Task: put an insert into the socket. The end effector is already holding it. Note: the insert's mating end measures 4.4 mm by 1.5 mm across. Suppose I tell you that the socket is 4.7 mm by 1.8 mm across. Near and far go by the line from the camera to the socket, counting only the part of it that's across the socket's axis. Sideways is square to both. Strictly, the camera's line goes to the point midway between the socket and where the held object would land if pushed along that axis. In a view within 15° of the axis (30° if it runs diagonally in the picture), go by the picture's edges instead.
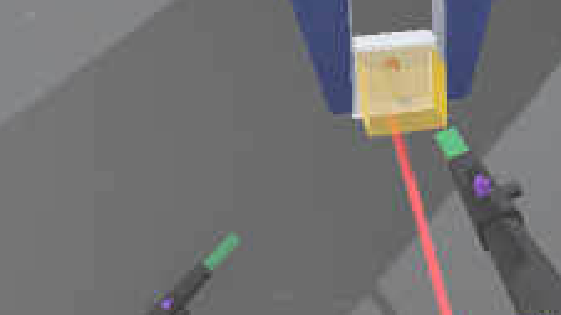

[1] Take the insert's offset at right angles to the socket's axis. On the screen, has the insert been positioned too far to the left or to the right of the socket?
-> It has been positioned too far to the right.
